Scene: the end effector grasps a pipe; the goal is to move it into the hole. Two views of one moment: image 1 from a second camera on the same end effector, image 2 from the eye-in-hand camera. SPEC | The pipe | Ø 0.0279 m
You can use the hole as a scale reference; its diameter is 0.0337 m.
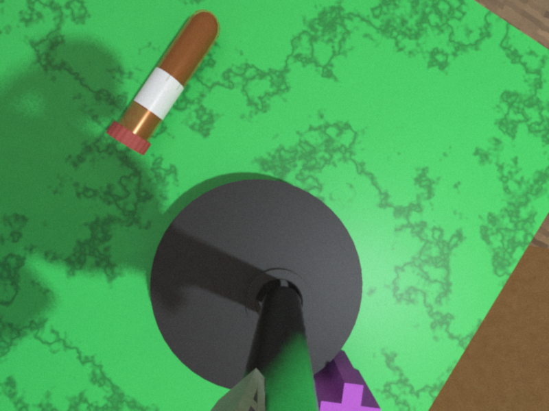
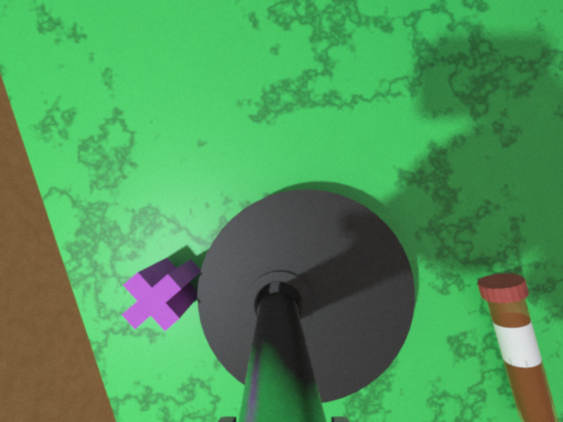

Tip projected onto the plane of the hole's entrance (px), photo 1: x=281, y=301
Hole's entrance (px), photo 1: x=278, y=302
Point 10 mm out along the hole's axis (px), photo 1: x=279, y=306
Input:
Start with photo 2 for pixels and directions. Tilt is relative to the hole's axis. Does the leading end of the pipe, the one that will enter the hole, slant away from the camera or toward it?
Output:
away
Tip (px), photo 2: x=277, y=312
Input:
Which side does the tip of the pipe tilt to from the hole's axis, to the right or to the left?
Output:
Left
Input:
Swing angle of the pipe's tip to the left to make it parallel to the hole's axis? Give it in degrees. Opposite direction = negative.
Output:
-2
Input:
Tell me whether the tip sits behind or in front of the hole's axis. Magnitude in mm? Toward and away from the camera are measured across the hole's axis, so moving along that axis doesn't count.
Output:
Behind, 1.7 mm
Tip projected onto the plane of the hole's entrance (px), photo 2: x=277, y=307
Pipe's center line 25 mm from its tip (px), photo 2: x=278, y=325
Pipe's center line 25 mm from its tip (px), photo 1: x=281, y=318
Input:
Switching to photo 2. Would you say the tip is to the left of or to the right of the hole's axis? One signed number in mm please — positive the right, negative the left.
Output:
-0.6
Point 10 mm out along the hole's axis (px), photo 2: x=278, y=310
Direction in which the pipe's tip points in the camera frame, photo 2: [-0.03, 0.01, 1.00]
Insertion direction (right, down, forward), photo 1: [-0.03, 0.03, 1.00]
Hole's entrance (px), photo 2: x=278, y=305
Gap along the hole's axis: 8.9 mm
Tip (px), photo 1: x=281, y=305
